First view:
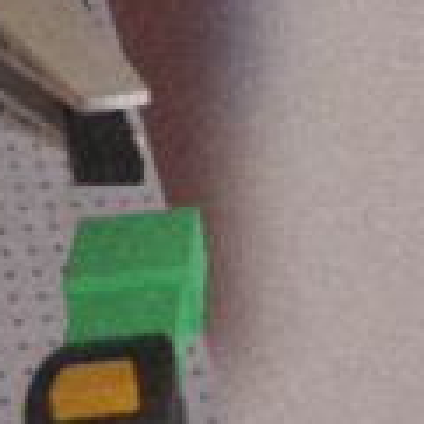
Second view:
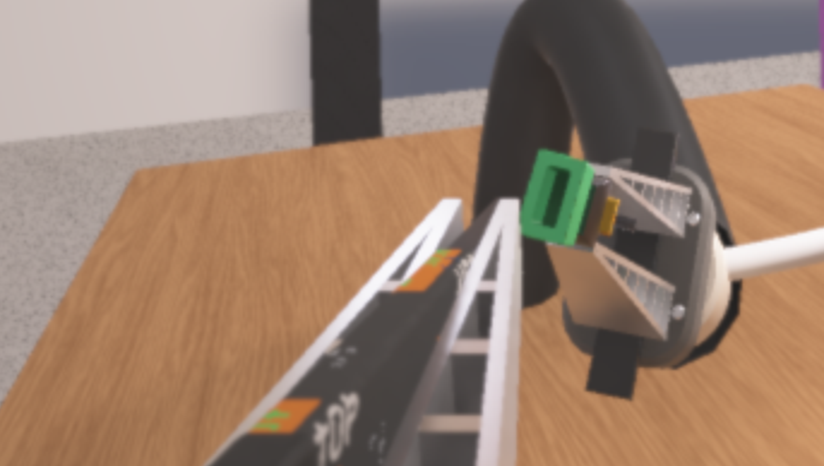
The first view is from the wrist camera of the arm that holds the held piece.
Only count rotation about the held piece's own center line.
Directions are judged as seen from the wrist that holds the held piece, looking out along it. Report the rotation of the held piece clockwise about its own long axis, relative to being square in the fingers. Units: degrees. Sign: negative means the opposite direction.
-4.0
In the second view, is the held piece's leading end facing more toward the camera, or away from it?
toward
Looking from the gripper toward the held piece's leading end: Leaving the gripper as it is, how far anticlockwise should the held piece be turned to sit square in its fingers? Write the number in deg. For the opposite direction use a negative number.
-4.0
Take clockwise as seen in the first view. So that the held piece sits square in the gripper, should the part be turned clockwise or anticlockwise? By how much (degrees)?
clockwise, 4.0 deg
